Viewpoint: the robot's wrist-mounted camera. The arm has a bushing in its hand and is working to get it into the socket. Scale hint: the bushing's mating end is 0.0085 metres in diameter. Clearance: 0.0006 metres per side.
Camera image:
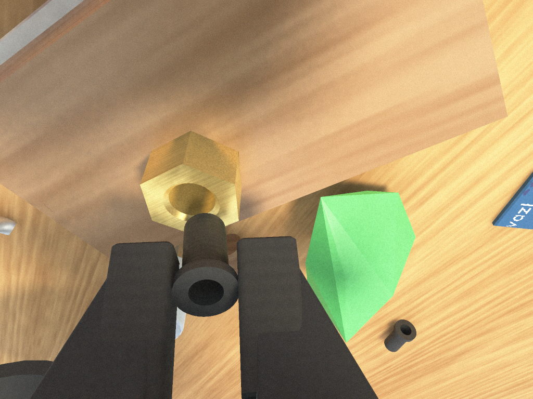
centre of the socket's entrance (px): (191, 203)
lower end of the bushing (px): (204, 230)
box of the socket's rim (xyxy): [167, 186, 215, 218]
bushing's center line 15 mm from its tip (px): (205, 279)
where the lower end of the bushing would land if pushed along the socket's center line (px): (206, 218)
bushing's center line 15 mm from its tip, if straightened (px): (194, 294)

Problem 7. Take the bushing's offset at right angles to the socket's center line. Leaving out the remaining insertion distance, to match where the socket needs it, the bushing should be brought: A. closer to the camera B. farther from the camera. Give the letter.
A

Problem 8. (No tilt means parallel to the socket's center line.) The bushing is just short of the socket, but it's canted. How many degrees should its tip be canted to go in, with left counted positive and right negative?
-5°

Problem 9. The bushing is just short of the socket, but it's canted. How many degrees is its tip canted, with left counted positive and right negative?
+5°

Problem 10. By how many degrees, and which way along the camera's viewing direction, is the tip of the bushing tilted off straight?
16° away from the camera

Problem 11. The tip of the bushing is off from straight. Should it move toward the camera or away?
toward

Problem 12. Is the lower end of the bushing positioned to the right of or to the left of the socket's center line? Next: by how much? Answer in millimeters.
right, 4 mm

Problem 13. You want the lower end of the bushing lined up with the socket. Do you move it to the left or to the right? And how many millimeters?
left, 4 mm
